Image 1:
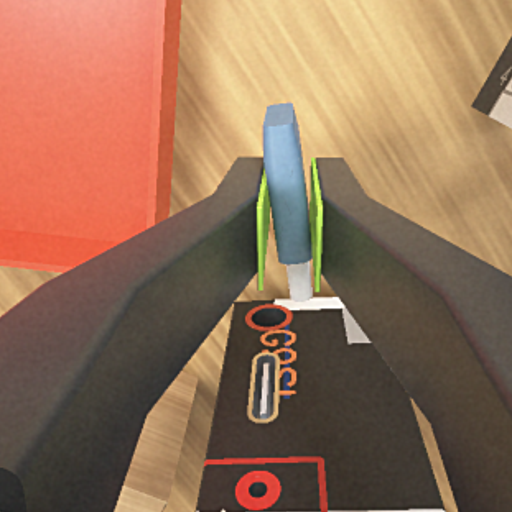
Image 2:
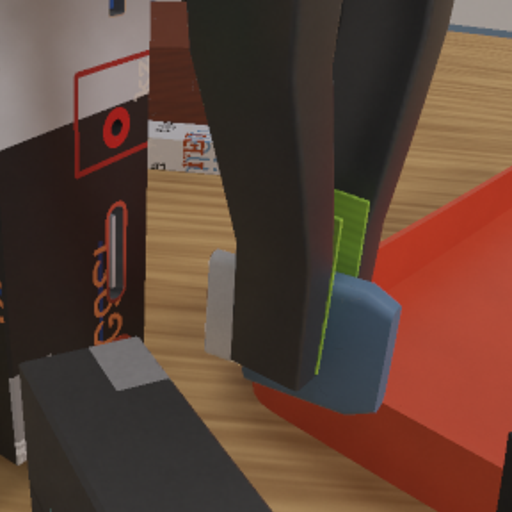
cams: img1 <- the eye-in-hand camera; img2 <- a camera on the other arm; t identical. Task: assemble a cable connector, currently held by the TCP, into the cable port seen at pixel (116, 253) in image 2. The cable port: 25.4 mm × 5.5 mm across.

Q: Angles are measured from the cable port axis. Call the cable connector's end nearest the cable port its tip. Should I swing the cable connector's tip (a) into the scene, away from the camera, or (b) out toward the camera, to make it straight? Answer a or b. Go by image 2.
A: a
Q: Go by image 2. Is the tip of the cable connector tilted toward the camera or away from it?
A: toward
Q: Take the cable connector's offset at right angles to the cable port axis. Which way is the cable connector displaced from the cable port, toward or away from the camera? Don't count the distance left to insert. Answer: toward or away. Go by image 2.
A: toward
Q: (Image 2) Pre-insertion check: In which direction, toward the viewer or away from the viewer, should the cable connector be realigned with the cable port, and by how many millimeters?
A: Away from the viewer, 12.4 mm
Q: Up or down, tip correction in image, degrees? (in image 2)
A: Up 3°
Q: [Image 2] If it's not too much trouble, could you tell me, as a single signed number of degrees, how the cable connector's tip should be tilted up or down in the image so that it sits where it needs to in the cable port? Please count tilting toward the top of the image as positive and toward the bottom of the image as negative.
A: +3°
